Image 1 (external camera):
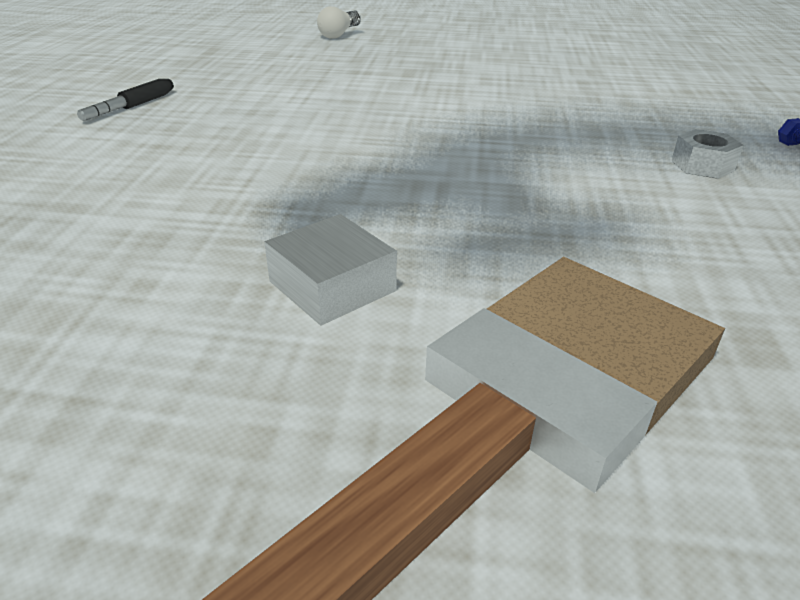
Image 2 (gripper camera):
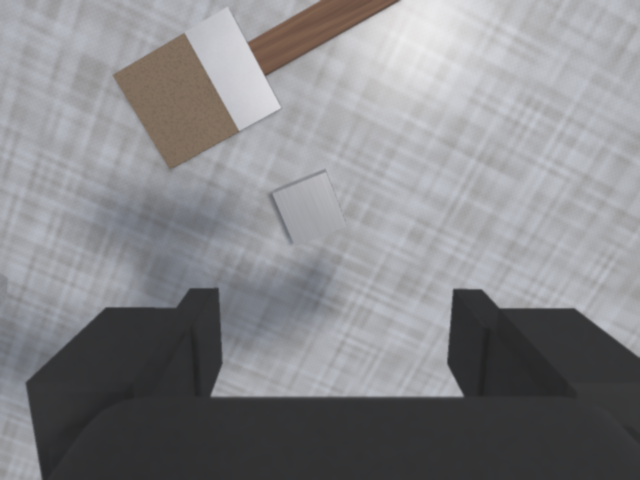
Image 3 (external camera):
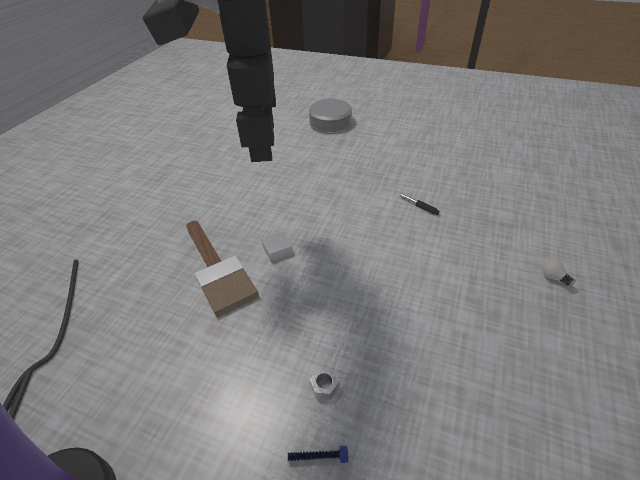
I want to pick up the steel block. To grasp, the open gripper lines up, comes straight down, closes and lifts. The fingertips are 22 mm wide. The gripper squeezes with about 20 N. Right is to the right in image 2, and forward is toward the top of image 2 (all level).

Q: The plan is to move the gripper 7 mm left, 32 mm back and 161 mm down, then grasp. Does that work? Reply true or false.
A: false

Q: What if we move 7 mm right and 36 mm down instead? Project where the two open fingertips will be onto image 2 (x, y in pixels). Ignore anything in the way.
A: (262, 280) and (442, 280)

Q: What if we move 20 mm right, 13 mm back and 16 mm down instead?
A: (299, 341) and (498, 341)
